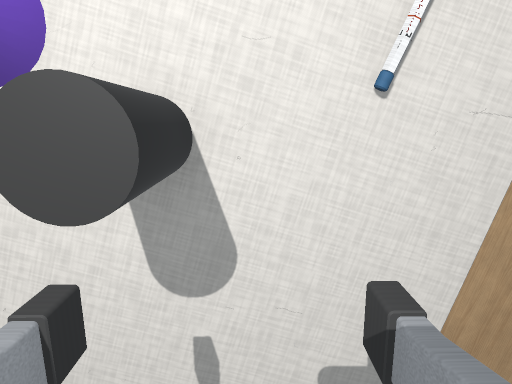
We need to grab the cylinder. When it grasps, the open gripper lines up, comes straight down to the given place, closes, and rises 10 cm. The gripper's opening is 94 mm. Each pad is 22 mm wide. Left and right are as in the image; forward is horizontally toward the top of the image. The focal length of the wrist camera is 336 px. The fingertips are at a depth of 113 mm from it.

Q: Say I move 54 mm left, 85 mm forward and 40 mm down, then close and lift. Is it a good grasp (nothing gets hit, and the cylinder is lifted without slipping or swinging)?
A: No.

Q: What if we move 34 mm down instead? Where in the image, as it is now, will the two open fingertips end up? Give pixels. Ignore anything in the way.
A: (122, 272) and (338, 270)

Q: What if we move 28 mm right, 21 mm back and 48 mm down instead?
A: (194, 299) and (386, 297)

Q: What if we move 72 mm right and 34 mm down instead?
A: (287, 272) and (502, 269)

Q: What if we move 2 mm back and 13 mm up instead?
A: (63, 348) and (377, 344)
